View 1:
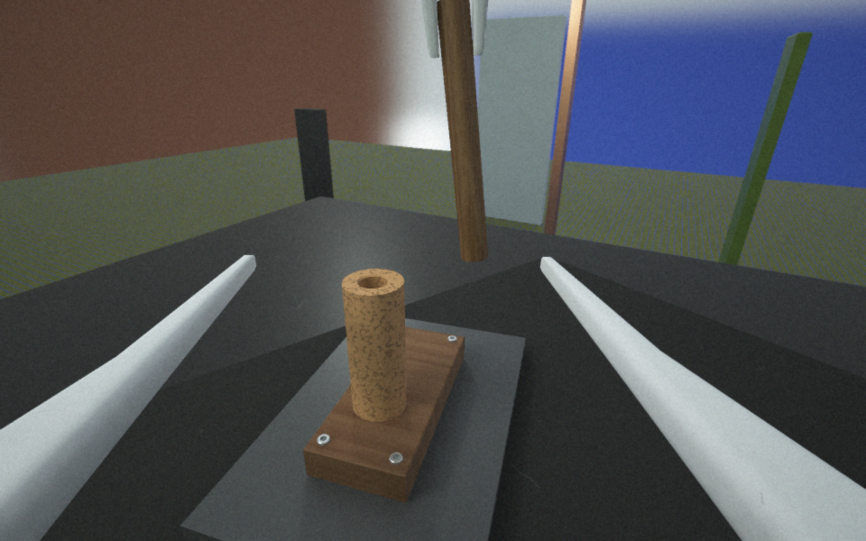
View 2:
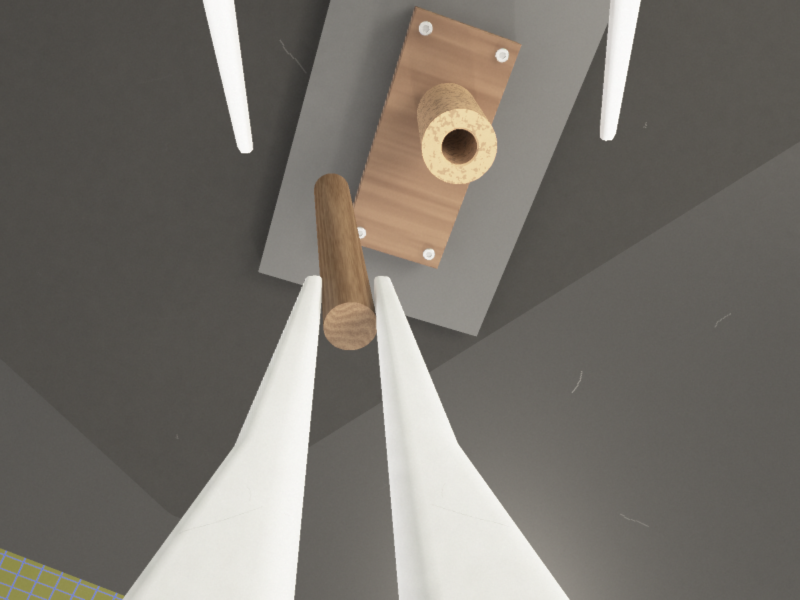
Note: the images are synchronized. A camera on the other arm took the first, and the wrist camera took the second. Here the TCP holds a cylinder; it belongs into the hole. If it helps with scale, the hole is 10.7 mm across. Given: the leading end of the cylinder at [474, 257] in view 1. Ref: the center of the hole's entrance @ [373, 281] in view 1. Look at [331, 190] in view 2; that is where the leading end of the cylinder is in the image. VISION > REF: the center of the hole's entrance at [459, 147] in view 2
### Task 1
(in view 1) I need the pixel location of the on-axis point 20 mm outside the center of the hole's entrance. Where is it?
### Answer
[370, 229]
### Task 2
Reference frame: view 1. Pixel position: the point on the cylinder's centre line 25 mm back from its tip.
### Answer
[469, 193]
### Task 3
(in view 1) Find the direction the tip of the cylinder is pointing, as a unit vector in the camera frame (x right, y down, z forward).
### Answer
[0.12, 0.92, 0.38]
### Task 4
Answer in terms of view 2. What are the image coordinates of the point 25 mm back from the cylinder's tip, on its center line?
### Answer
[335, 218]
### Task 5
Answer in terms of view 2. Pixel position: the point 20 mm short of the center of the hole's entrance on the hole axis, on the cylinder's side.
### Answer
[465, 163]
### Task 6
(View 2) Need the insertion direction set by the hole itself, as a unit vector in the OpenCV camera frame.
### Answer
[0.00, -0.41, 0.91]
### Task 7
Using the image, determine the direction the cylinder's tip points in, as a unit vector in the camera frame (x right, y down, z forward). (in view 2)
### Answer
[-0.13, -0.44, 0.89]
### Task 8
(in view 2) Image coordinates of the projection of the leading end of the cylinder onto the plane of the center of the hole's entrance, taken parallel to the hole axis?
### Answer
[332, 186]
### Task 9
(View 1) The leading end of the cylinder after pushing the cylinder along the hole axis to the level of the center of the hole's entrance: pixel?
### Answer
[474, 267]
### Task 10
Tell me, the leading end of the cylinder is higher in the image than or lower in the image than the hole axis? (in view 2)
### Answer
lower
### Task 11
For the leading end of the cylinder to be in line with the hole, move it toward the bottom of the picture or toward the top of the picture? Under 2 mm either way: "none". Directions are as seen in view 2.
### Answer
up
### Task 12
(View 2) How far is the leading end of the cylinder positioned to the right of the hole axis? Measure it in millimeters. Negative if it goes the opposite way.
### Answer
-38.3
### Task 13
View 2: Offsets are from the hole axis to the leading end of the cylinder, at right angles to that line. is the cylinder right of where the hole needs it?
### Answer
no
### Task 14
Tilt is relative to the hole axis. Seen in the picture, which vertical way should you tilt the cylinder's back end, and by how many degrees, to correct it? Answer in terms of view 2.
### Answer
Up, 2°
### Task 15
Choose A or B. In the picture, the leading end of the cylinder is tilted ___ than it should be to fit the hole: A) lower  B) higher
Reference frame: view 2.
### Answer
B
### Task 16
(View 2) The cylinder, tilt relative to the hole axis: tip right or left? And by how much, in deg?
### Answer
7° left
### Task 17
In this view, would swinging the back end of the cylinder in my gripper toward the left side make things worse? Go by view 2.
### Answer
No
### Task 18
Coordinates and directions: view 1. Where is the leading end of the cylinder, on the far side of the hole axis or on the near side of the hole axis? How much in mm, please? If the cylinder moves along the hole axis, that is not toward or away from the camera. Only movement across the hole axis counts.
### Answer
12.2 mm to the far side
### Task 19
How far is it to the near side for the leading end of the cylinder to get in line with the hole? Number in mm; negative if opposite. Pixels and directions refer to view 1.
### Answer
+12.2
